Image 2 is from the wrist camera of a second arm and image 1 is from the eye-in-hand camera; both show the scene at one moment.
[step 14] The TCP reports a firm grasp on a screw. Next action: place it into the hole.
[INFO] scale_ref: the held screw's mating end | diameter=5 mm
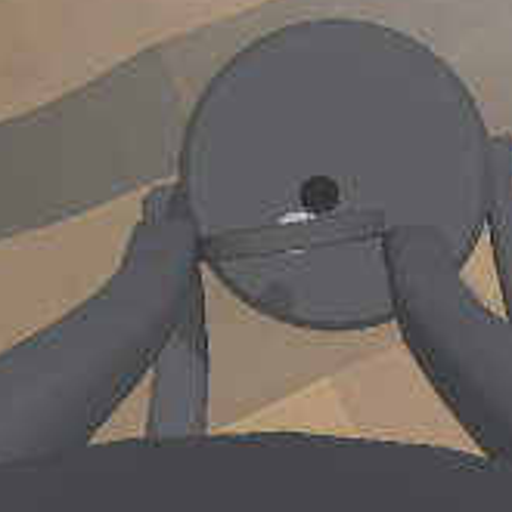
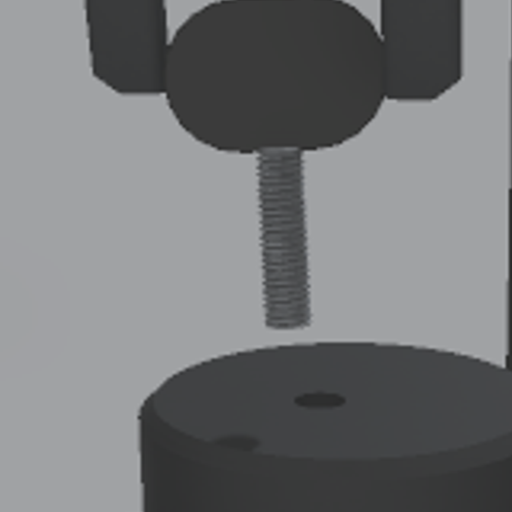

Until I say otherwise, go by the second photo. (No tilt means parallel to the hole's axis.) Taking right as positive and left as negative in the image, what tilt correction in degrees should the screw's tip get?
-2°

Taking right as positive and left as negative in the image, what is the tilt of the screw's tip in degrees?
2°

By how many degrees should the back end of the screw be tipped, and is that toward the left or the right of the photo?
2°, toward the right.

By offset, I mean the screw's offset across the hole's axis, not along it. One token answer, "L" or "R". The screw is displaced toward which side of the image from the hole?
L

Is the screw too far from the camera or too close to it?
Too close to the camera, by 4.1 mm.

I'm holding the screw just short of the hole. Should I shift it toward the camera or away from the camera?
I should shift it away from the camera.

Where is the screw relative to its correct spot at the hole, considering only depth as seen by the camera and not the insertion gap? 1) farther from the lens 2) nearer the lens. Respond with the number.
2
